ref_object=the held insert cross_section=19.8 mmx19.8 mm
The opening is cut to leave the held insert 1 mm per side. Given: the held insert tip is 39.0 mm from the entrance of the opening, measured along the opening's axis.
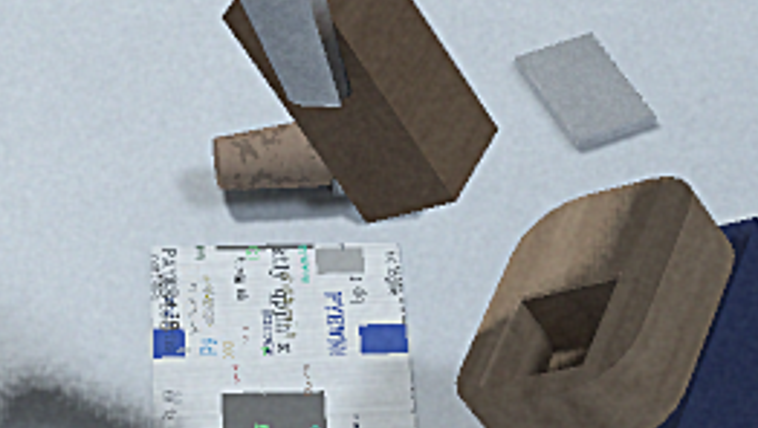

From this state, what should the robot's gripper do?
Swing the held insert's tail end 3° left and 3° closer to the camera, pivoting on its tip. Then guide it straight in.
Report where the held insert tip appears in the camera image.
[432, 176]
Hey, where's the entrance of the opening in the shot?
[549, 330]
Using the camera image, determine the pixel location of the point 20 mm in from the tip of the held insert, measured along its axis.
[372, 88]
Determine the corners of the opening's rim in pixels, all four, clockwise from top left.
[519, 298], [617, 276], [580, 363], [481, 383]
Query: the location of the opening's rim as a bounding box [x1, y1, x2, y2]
[481, 276, 617, 383]
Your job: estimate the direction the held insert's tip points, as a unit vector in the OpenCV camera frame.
[0.57, 0.72, 0.40]
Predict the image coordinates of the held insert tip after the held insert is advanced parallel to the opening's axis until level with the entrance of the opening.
[549, 329]
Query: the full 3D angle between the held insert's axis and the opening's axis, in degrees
4
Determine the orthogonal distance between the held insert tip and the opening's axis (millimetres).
0.2
